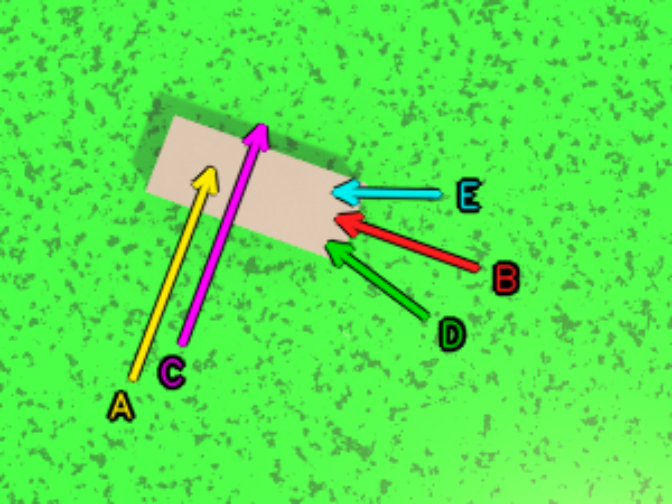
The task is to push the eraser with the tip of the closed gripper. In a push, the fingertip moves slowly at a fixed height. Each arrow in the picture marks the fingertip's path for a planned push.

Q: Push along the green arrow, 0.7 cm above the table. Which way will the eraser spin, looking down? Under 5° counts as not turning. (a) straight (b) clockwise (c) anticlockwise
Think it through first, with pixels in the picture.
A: The push goes from [425, 316] to [330, 245].
In the picture, it goes mostly left.
The center of mass is at [258, 189].
The push's line passes through the center of mass.
Pushing left, through the center of mass, slides it with almost no turn.
Answer: a
